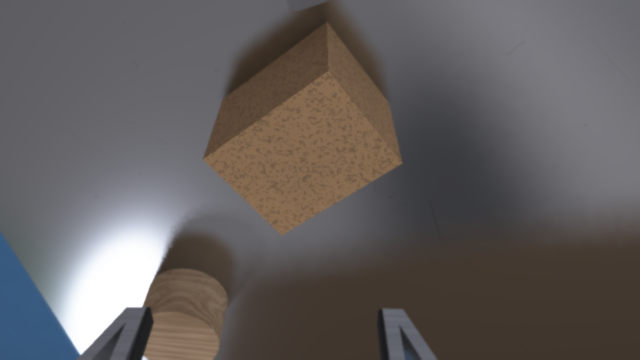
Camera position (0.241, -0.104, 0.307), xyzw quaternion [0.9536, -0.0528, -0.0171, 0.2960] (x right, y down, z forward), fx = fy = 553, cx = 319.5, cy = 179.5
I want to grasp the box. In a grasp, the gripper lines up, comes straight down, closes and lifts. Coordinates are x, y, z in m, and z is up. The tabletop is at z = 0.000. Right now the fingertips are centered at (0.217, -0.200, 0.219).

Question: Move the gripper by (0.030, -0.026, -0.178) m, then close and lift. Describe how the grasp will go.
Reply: A finger hits the box on the way in.

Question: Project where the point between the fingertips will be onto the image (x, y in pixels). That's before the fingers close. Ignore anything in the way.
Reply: (359, 81)

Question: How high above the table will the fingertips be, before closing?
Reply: 0.041 m
